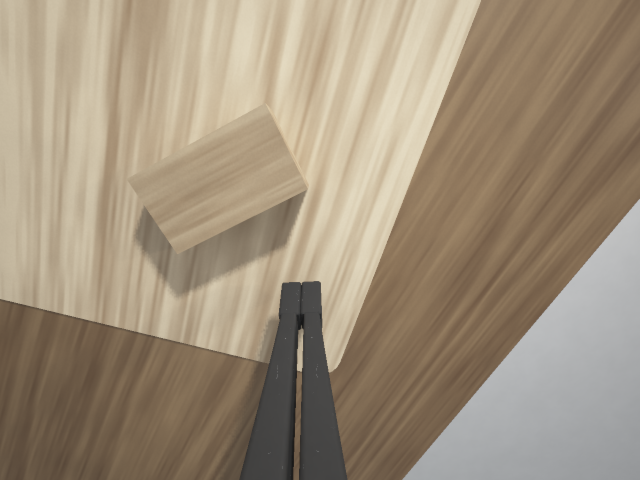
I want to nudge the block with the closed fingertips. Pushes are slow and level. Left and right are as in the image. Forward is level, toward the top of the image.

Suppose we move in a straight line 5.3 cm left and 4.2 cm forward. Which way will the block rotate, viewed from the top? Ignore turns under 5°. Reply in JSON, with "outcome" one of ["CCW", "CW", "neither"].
{"outcome": "CW"}

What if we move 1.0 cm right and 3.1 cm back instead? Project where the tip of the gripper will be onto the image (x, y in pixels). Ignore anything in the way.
(321, 341)

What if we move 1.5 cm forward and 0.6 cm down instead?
(302, 257)

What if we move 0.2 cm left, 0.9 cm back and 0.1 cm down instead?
(298, 305)

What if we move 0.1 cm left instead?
(300, 290)

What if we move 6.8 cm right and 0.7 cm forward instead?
(436, 277)
